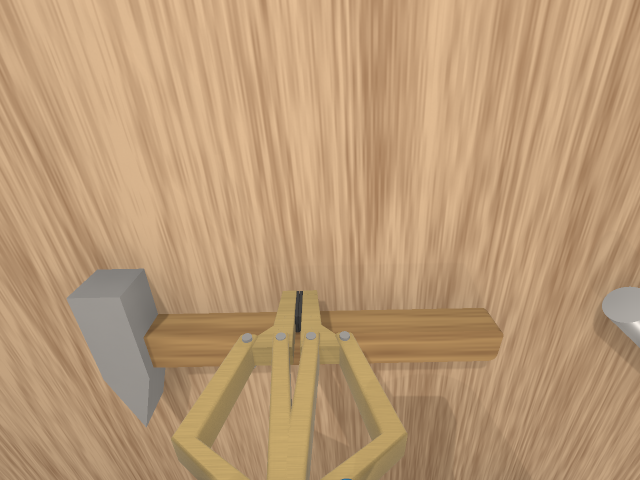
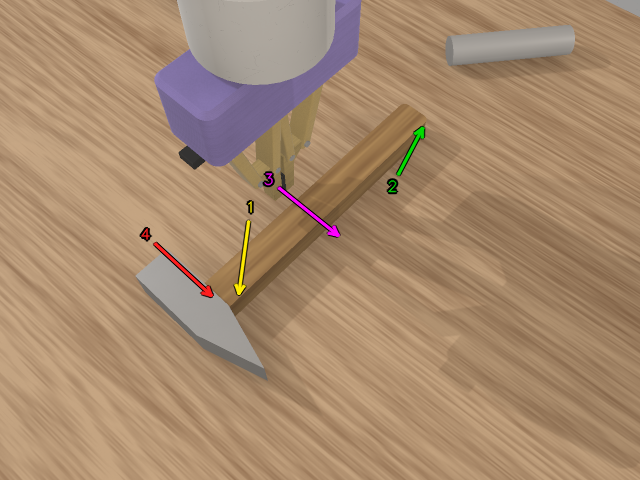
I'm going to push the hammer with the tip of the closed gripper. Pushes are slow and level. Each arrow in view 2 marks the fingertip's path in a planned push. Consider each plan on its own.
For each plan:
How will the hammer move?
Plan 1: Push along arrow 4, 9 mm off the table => It slides along with almost no turn.
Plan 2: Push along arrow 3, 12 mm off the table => It slides, and turns clockwise by about 25° (seen from above).
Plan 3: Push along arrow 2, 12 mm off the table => It slides along with almost no turn.
